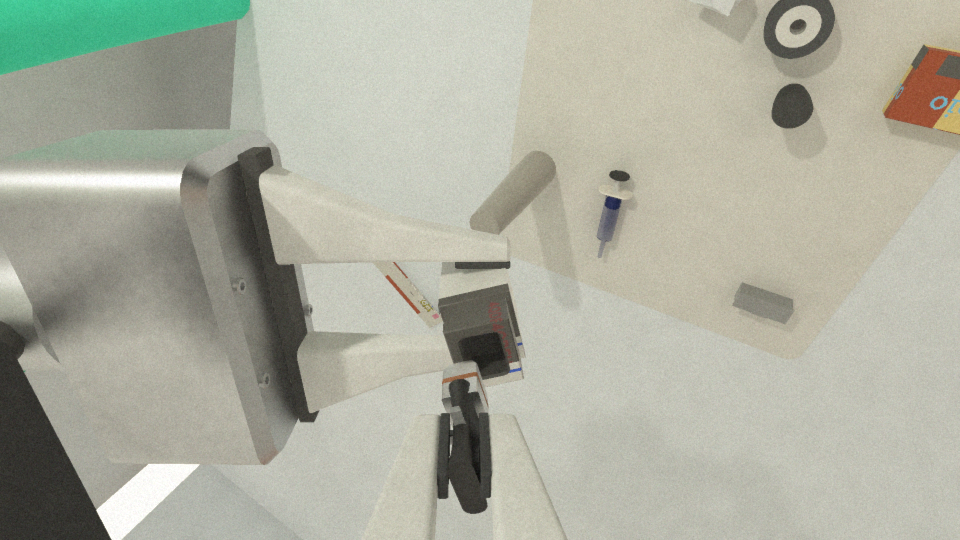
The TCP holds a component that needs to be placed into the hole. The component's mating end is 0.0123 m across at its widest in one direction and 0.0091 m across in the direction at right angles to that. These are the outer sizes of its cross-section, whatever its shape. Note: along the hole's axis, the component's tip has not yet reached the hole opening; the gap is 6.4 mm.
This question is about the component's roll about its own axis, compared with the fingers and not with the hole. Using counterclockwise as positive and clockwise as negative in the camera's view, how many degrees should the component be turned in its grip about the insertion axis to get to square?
-15.2°
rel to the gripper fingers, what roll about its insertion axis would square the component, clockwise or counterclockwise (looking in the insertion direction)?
clockwise
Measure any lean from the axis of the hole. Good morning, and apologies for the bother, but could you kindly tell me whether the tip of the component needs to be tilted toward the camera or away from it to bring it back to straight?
Away
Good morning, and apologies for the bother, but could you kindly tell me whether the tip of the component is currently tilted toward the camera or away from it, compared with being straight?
Toward
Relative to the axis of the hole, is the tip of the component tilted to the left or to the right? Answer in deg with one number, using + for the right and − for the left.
-0.6
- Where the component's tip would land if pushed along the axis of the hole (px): [465, 359]
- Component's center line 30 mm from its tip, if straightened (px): [465, 465]
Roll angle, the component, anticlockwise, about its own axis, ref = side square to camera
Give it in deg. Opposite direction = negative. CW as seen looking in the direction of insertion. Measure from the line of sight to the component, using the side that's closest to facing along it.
14.2
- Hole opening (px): [484, 357]
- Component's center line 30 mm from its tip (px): [467, 470]
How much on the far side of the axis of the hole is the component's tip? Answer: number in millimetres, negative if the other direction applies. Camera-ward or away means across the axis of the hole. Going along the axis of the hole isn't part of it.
0.7
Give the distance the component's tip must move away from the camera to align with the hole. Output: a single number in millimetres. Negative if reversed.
-0.7
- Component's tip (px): [465, 374]
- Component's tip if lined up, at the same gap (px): [485, 371]
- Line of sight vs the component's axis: 41.5 degrees
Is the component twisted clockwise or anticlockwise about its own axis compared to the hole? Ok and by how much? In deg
Anticlockwise, 0.7 degrees
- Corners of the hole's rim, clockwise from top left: [459, 341], [498, 332], [508, 372], [472, 380]
